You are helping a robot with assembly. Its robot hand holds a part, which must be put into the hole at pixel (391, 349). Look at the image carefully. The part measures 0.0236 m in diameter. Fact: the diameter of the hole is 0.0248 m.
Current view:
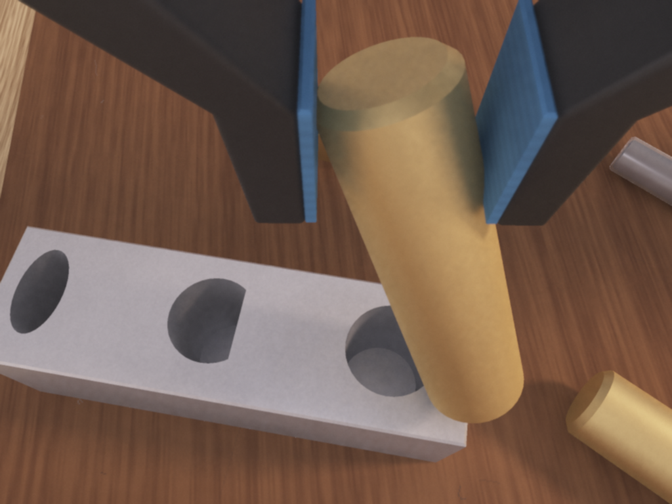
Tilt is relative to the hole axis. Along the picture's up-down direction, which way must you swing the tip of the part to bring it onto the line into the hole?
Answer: Upward

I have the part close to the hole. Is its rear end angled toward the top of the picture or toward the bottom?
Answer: Top

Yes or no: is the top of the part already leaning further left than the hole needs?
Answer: yes

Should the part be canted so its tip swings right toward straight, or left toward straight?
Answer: Left

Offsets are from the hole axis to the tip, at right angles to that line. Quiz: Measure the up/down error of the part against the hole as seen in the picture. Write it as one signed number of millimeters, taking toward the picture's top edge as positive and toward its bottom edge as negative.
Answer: -10.2 mm

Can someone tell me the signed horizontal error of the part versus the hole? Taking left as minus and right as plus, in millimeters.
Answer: +19.4 mm
